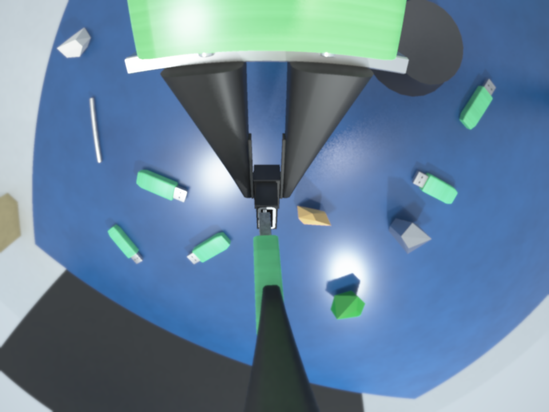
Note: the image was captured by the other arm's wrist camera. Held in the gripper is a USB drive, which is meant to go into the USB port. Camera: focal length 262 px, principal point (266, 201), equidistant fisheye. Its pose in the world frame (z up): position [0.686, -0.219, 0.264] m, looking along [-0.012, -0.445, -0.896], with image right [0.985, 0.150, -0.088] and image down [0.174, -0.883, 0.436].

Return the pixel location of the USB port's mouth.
(266, 218)
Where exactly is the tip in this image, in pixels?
(264, 220)
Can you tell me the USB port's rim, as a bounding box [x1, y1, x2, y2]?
[260, 209, 273, 227]
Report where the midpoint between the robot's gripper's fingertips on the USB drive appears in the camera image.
(270, 297)
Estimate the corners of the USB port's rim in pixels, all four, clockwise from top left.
(260, 209), (273, 209), (272, 227), (261, 227)
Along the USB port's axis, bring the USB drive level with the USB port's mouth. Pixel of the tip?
(264, 215)
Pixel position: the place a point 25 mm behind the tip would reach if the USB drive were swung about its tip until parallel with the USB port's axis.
(263, 276)
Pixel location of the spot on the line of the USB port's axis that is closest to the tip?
(266, 224)
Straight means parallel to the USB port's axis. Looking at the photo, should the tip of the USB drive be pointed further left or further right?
It should be pointed further right.
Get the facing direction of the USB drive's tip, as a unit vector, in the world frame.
[-0.19, 0.38, -0.90]
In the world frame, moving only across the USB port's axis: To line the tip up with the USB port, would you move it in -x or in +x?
+x
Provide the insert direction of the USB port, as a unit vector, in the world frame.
[-0.14, 0.37, -0.92]
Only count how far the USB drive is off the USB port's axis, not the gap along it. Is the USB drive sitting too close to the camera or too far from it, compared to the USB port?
Too close
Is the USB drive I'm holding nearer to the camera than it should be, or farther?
It's nearer than it should be.
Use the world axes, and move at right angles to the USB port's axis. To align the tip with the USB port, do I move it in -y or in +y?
-y
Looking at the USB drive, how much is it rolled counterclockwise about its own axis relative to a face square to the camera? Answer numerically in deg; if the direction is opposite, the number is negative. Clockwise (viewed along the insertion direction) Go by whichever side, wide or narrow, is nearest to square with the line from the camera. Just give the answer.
-2
